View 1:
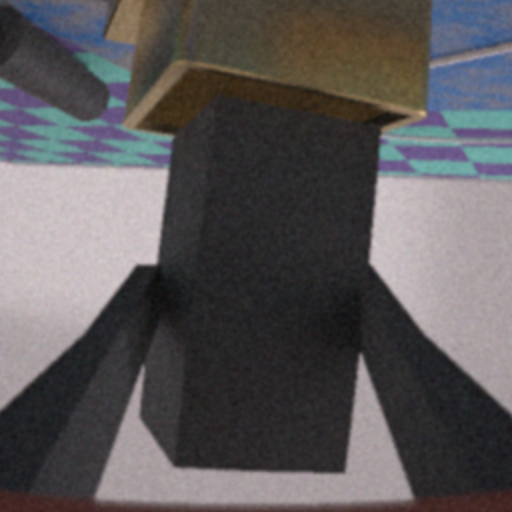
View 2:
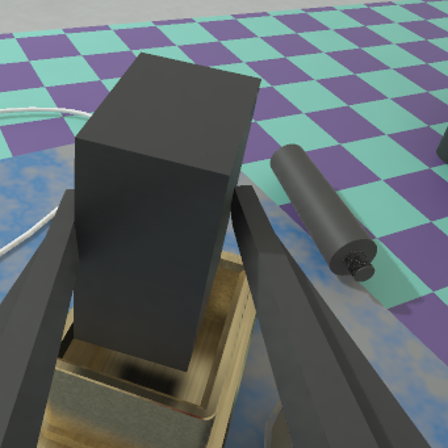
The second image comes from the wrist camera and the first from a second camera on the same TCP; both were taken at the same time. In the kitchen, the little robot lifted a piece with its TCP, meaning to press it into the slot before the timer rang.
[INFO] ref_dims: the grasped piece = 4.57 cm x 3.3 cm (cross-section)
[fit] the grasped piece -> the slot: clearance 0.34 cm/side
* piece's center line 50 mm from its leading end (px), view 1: (239, 365)
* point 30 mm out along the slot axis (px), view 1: (240, 263)
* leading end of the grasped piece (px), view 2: (152, 296)
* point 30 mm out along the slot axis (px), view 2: (170, 235)
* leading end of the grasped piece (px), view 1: (266, 132)

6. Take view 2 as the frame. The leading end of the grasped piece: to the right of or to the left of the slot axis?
left
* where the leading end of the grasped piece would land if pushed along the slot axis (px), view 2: (152, 299)
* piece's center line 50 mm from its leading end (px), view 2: (170, 164)

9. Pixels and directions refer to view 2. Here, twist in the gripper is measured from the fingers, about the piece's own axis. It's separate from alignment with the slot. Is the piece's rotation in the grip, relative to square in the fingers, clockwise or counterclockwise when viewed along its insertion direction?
Clockwise

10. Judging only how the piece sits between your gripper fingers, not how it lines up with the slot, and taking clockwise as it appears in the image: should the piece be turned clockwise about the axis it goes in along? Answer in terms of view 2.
No
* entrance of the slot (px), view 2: (160, 307)
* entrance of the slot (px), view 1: (256, 122)
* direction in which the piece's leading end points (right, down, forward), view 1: [0.11, -0.98, 0.15]

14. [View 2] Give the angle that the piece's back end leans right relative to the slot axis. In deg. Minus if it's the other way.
0
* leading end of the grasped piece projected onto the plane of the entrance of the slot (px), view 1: (266, 126)

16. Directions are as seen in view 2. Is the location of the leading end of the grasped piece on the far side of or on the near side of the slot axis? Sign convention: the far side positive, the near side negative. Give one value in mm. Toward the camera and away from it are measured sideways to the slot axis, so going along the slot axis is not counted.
3

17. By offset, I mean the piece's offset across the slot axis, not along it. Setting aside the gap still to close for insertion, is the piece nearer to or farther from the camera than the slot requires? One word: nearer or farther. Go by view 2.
farther

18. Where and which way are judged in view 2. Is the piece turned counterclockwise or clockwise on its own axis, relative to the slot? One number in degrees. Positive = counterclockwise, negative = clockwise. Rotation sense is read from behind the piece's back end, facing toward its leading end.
2

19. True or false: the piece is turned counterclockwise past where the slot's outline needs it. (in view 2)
True
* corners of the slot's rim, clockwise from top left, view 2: (129, 235), (241, 268), (200, 401), (62, 354)
